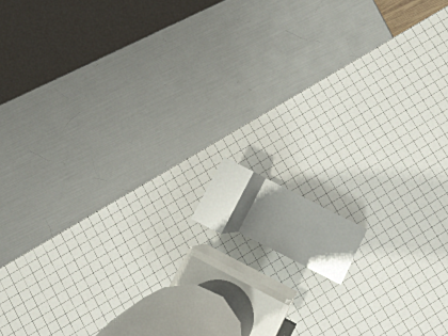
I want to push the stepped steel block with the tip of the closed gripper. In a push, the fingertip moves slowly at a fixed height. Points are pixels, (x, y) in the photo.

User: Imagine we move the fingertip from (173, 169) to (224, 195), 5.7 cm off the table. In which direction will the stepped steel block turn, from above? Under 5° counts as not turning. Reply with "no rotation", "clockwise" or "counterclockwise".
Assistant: no rotation
